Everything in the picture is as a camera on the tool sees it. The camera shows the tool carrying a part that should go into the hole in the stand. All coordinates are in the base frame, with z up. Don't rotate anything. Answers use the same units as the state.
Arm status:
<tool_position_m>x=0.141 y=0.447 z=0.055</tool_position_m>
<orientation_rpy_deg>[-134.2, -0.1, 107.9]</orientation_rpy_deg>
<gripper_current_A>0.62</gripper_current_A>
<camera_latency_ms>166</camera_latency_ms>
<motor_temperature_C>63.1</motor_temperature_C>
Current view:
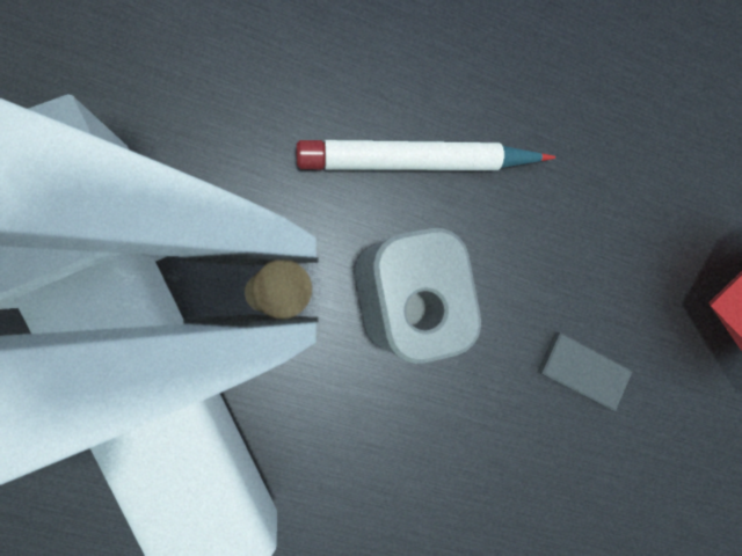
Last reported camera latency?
166 ms
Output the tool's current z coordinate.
0.055
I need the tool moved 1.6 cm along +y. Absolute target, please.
x=0.141 y=0.463 z=0.055
